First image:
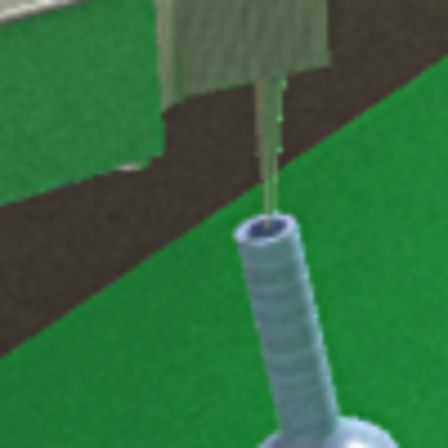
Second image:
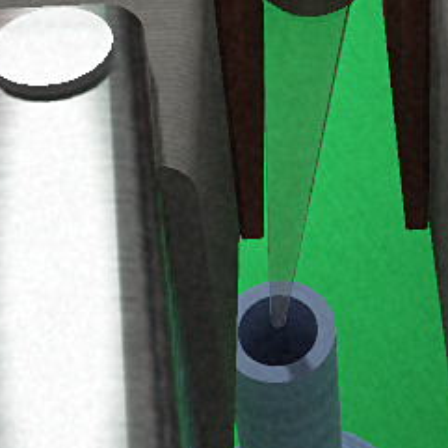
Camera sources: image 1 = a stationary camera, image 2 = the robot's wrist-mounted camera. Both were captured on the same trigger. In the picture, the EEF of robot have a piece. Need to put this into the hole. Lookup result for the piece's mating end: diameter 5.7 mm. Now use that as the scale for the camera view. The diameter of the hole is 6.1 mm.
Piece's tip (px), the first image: (269, 225)
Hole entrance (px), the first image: (266, 228)
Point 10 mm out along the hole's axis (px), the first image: (251, 165)
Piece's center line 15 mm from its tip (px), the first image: (268, 130)
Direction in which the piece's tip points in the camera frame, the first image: [0.02, 0.90, 0.44]
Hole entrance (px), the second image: (277, 330)
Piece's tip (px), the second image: (277, 321)
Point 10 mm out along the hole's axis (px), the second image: (269, 258)
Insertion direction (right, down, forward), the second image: [0.01, 0.65, 0.76]
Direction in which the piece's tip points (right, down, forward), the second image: [-0.10, 0.76, 0.64]
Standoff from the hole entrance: 0 mm
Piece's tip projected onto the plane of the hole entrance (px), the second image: (277, 323)
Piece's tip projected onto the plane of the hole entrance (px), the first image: (269, 227)

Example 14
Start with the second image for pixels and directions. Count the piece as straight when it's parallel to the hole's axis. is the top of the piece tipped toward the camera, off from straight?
no

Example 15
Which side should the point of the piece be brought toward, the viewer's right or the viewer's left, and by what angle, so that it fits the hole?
The viewer's right, 7°

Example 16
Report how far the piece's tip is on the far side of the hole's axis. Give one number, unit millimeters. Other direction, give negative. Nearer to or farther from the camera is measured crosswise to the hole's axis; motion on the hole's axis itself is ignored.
1
